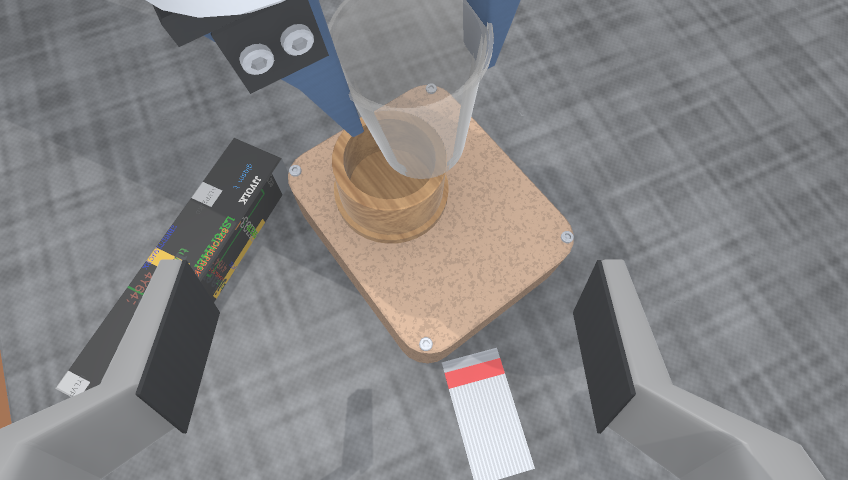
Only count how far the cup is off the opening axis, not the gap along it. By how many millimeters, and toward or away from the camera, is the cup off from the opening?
4.4 mm away from the camera.
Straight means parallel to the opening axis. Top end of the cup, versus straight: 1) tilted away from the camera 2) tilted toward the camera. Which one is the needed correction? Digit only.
1
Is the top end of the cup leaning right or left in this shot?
Left.
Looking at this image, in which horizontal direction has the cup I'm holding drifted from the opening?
To the right.
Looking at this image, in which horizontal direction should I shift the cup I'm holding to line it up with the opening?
To the left.
